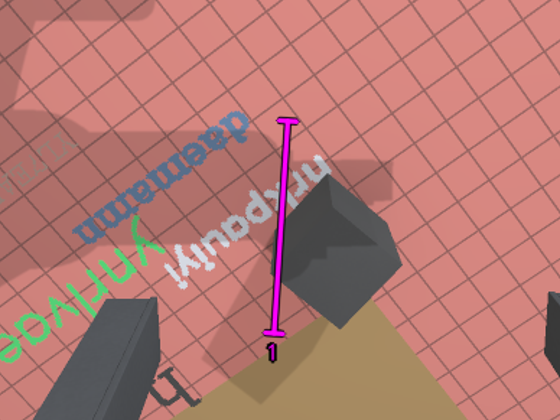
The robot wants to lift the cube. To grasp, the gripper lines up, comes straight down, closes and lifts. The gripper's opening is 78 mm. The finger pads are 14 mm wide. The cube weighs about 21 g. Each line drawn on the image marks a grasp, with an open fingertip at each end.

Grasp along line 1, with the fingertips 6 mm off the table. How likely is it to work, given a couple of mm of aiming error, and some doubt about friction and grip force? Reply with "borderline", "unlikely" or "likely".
unlikely
